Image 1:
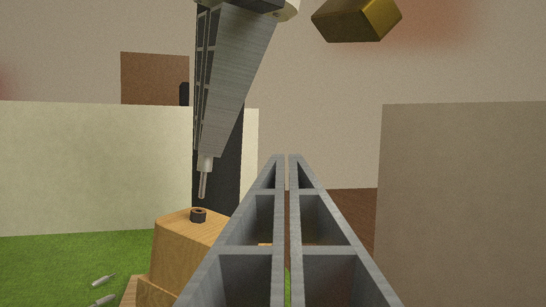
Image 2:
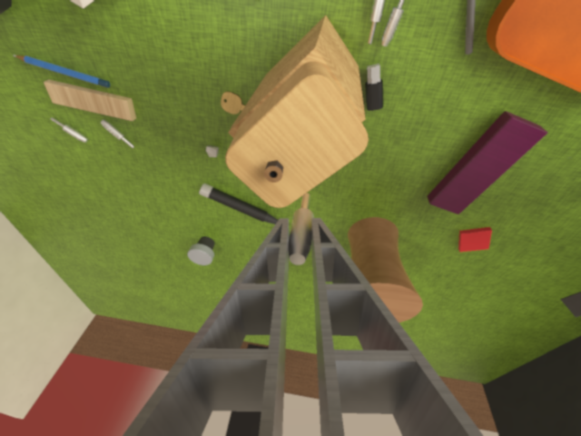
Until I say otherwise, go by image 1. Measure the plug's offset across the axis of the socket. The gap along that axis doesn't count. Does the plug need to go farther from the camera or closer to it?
Farther from the camera, by 19.0 mm.
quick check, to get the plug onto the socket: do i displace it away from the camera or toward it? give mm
away from the camera, 19.0 mm
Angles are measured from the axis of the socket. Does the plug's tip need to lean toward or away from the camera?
It needs to lean away from the camera.
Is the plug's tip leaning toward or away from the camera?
It's leaning toward the camera.
